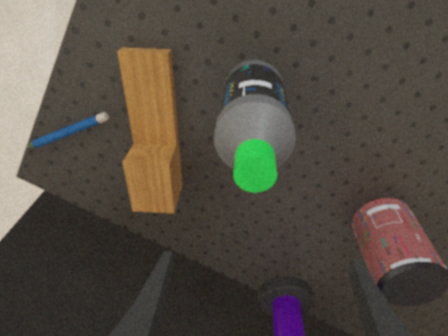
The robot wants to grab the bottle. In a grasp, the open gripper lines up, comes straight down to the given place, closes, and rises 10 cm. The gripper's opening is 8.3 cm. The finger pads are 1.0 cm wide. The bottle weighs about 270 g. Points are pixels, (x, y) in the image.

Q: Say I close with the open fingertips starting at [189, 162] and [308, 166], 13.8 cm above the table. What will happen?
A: It's held firmly, and lifts cleanly.
